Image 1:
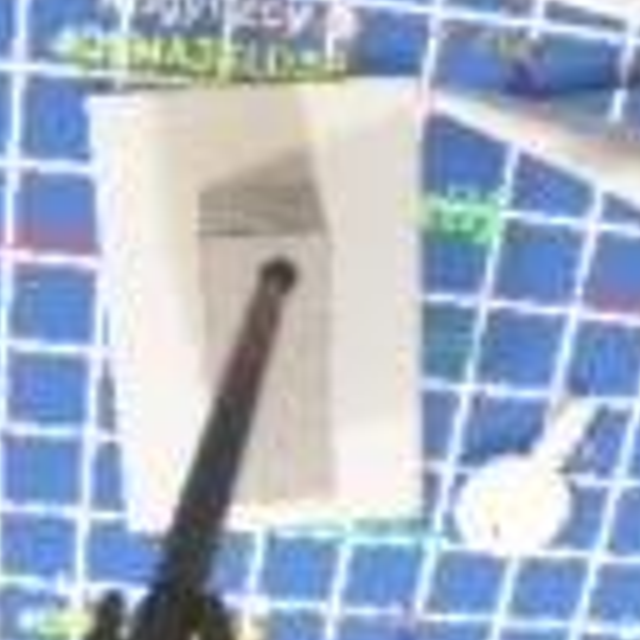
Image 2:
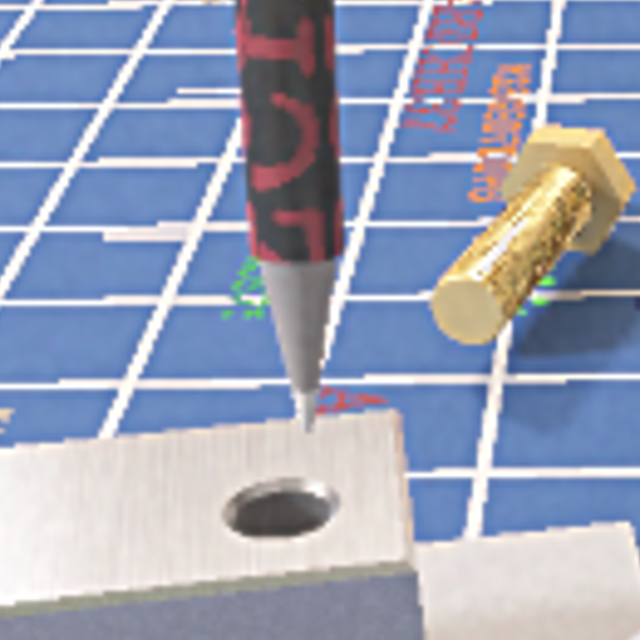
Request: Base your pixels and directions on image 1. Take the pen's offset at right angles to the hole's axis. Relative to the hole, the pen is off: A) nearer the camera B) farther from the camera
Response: A
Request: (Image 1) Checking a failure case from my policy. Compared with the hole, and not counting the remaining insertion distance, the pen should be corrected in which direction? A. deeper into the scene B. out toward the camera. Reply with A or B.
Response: A
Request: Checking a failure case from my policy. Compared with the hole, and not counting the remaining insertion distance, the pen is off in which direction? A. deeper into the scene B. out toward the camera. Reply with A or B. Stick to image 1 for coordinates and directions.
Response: B
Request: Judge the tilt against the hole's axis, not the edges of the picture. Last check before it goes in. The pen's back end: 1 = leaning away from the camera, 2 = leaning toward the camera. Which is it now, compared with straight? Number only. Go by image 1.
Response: 2
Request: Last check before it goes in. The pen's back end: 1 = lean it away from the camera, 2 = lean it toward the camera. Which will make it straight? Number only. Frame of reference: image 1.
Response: 1
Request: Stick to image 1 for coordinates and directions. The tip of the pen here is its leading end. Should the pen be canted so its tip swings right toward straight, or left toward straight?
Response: Left
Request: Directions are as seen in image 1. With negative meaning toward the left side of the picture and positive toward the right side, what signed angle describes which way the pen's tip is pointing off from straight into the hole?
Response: +7.9°
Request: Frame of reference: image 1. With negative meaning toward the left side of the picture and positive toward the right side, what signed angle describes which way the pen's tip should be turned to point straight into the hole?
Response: -7.9°
